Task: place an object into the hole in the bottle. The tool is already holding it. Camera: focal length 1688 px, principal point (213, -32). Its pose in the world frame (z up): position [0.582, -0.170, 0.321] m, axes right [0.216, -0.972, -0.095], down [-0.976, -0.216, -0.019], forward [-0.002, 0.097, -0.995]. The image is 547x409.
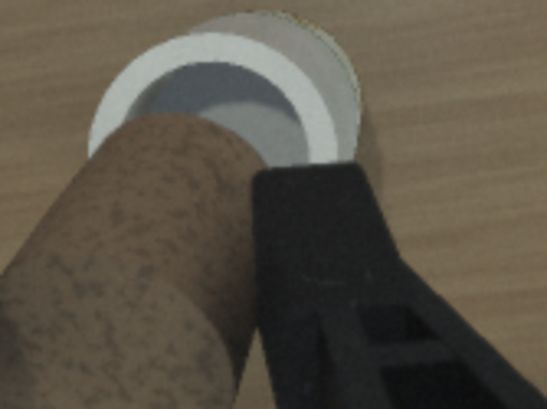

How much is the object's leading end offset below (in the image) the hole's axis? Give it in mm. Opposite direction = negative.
+1

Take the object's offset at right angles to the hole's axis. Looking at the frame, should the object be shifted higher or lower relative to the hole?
Higher

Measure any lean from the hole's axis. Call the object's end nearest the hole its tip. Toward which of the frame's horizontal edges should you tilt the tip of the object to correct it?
Toward the bottom edge

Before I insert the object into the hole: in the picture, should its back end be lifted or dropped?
Lifted

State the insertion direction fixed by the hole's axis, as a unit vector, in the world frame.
[0.00, 0.00, -1.00]

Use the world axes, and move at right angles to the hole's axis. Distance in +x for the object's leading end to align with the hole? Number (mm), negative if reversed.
+1

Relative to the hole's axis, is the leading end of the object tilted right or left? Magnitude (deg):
9.5 degrees right

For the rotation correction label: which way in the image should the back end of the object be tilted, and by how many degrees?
Right, 9.5°
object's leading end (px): (184, 200)
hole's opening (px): (212, 158)
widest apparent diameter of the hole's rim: 195 px
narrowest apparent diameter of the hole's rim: 192 px
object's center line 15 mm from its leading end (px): (141, 287)
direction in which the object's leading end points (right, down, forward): [0.25, -0.41, 0.88]
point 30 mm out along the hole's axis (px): (183, 186)
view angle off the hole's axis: 7.7 degrees

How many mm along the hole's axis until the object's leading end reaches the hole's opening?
Unclear when looking along the axis: about 12 to 34 mm. A side view would help.
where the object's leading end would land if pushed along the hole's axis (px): (212, 170)
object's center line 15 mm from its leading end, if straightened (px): (165, 220)
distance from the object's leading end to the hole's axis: 1 mm
